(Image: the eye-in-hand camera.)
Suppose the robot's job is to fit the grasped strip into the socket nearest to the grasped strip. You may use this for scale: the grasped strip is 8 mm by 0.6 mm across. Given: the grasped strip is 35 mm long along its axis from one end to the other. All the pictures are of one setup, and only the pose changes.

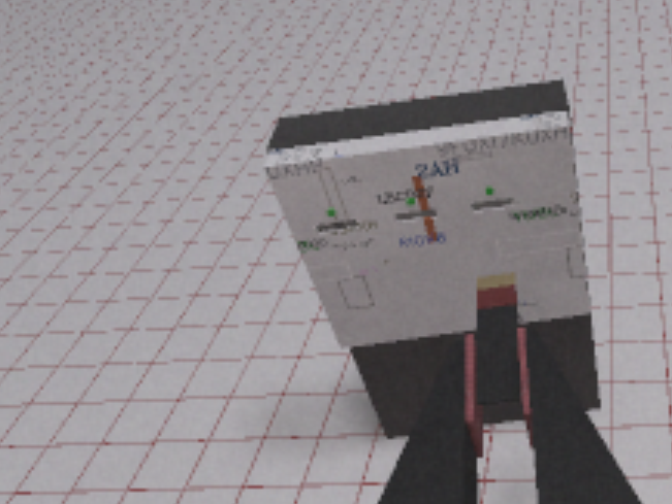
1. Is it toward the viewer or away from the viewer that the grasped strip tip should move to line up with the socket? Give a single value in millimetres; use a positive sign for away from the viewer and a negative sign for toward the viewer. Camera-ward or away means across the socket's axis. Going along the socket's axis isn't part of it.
0.0

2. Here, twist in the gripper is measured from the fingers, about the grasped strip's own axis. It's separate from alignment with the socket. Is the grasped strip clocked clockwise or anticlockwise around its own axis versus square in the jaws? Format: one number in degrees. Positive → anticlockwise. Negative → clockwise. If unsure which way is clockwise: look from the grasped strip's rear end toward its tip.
0

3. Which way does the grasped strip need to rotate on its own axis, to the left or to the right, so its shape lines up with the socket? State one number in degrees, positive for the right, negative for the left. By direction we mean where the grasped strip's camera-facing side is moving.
0

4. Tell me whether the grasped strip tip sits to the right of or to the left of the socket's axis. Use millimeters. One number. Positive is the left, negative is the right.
0.0

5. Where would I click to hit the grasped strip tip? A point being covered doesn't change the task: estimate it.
[495, 276]

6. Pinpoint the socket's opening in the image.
[492, 205]

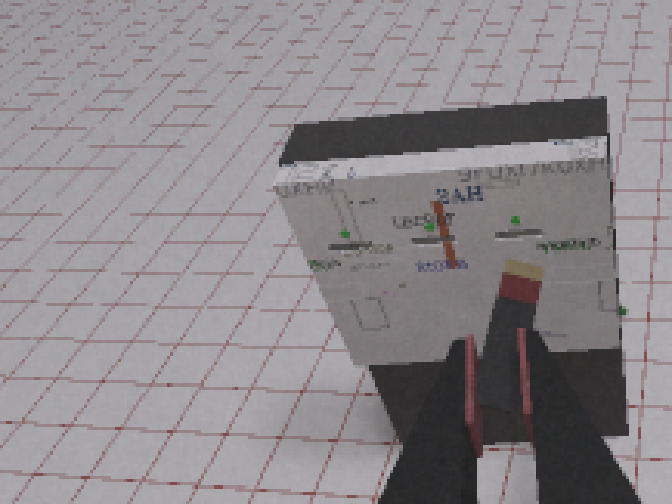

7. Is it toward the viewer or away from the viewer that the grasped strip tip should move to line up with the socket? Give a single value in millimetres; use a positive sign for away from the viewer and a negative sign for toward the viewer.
0.4

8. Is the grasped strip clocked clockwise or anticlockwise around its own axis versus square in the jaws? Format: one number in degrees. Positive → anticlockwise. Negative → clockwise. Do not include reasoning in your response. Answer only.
-18

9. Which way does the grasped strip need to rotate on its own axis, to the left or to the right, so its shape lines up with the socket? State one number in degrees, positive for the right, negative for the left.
-19

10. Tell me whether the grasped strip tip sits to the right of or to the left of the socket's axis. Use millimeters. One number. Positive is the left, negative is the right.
-1.7

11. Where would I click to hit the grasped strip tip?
[525, 263]

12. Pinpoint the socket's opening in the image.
[518, 234]
